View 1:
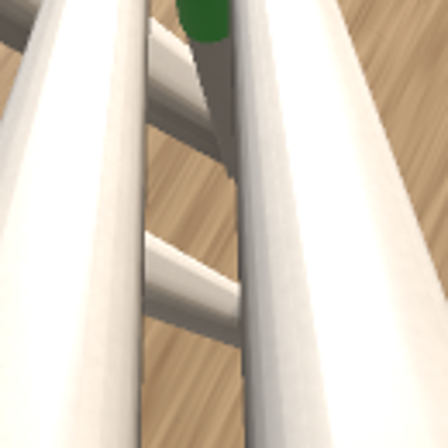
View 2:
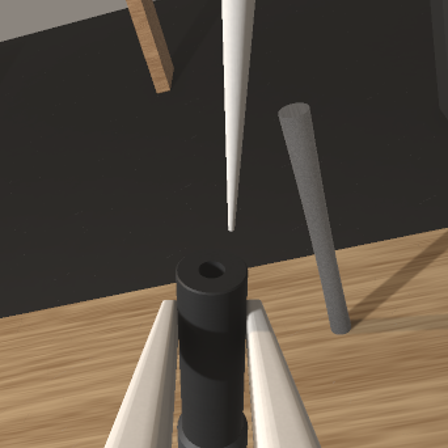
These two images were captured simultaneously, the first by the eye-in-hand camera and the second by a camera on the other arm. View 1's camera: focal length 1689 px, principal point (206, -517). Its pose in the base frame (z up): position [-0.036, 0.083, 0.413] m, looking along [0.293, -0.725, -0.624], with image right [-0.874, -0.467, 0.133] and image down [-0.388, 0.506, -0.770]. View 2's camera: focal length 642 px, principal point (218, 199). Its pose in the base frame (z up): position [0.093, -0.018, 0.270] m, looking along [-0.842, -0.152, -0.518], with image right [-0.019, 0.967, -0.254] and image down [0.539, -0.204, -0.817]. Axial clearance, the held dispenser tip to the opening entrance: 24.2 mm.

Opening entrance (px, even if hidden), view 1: (347, 256)
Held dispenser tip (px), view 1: (231, 174)
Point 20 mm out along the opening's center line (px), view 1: (358, 218)
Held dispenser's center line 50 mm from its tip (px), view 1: (211, 33)
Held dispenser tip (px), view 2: (231, 229)
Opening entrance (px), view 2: (211, 269)
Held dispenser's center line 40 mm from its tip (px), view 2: (237, 31)
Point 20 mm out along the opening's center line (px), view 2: (211, 198)
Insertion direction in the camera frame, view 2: [0.00, 0.84, 0.54]
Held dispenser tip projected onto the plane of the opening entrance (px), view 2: (229, 321)
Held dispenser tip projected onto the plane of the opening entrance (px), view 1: (228, 222)
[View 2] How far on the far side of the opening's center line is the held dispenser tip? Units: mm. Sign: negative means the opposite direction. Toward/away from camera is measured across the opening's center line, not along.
-17.3
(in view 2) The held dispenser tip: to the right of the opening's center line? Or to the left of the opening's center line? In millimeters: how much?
Right, 4.1 mm
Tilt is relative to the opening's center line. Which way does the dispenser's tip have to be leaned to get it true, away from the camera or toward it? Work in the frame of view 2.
Toward
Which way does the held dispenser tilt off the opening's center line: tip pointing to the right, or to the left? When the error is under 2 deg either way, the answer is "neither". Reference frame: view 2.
neither
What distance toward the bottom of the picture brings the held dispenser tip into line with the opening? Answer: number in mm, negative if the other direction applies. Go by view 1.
+4.6
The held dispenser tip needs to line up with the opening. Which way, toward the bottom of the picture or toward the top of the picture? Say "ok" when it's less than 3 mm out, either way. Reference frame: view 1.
Down
